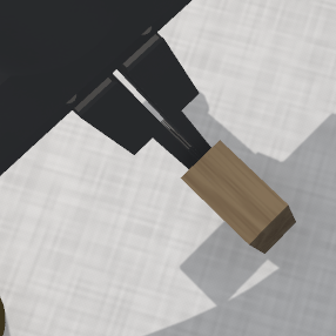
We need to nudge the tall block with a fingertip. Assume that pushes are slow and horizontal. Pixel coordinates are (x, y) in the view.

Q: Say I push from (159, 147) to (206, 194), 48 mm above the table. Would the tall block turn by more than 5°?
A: Yes.
